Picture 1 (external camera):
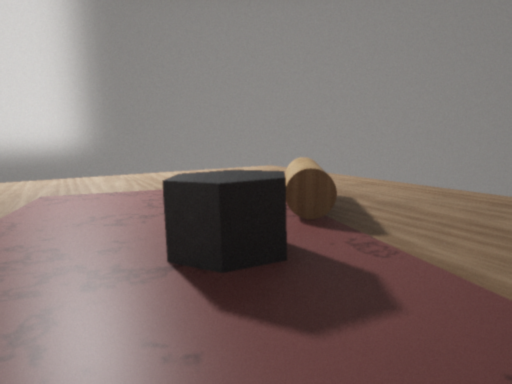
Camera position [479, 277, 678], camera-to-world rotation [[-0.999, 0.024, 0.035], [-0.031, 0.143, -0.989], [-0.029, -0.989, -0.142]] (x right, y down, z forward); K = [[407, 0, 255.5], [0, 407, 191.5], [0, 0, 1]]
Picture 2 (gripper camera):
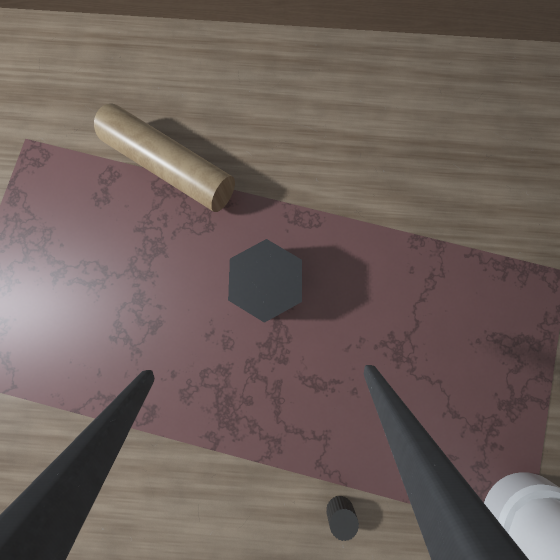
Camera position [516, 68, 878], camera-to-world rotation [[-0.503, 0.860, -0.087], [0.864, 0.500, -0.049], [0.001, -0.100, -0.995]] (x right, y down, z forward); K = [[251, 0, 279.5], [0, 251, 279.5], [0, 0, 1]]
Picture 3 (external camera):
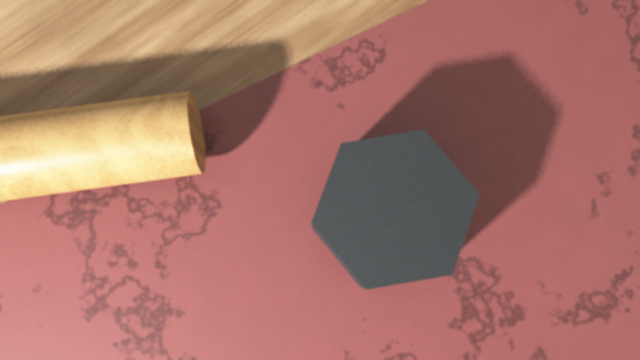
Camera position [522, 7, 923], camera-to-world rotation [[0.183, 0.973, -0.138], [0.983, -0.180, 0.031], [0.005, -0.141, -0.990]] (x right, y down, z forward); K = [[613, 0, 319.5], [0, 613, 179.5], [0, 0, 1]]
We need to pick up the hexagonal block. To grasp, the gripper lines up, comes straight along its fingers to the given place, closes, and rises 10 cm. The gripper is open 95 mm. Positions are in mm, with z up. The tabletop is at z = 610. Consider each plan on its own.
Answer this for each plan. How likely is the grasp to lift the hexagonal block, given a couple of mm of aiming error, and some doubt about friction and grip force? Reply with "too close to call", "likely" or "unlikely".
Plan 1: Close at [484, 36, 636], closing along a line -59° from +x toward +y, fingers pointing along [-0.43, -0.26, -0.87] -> likely
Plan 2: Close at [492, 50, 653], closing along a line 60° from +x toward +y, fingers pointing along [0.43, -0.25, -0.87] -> likely
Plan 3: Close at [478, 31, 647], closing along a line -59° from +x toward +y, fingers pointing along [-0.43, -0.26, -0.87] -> too close to call
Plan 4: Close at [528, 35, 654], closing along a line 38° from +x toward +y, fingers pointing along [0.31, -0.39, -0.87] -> unlikely
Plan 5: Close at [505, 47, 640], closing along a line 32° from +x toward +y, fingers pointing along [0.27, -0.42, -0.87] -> likely
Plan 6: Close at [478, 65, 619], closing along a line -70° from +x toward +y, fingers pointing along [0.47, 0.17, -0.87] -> unlikely
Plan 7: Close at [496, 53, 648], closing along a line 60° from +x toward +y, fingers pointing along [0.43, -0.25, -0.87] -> likely
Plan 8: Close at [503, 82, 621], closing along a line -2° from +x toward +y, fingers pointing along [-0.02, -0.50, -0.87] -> unlikely
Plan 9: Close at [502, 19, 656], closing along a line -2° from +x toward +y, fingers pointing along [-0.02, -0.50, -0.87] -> unlikely
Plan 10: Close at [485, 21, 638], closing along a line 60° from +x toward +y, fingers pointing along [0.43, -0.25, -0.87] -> unlikely
